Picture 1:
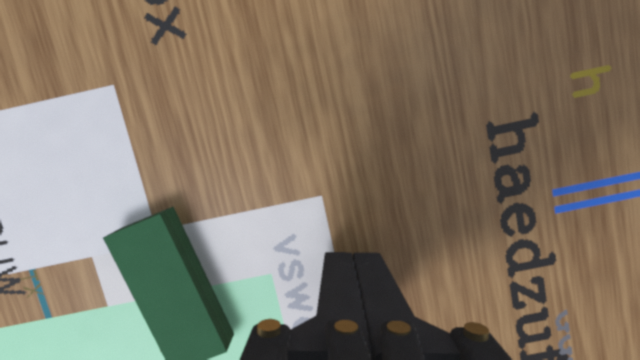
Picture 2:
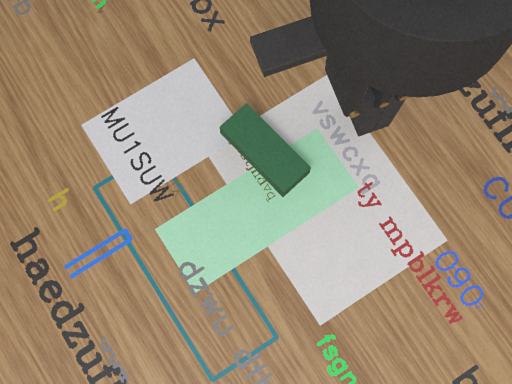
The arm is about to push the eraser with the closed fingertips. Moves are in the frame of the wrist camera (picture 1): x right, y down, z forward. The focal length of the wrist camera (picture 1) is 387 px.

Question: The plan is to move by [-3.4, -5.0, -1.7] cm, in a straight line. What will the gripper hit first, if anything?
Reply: Nothing
